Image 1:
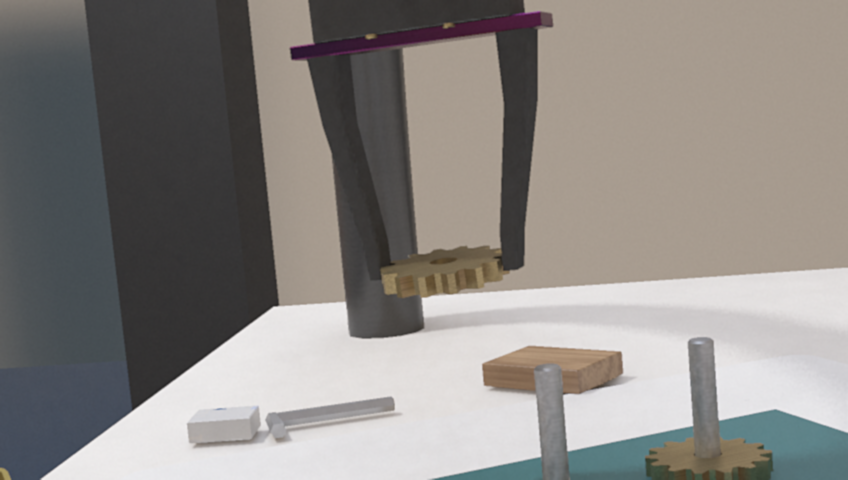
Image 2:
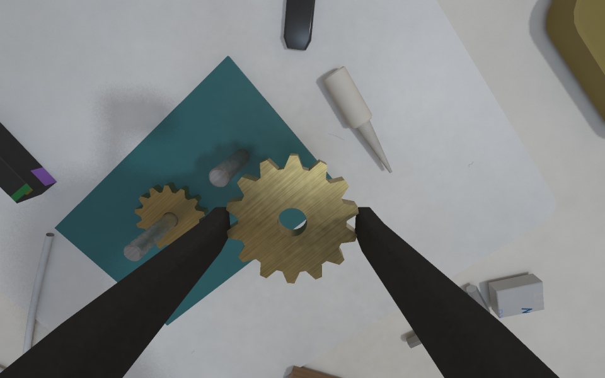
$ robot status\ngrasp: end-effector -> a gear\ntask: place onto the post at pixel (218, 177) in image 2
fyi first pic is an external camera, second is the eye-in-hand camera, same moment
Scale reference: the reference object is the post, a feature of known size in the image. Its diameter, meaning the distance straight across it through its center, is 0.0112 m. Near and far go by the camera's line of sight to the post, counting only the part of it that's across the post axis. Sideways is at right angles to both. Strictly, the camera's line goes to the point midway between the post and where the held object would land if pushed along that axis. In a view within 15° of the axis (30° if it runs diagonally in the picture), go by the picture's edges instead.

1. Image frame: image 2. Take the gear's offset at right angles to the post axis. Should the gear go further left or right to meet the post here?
left
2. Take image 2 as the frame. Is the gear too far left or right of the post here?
right
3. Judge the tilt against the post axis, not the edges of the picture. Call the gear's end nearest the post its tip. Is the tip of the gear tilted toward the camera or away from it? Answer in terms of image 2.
away
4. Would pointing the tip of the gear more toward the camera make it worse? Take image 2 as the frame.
No
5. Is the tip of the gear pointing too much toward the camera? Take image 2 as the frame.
No
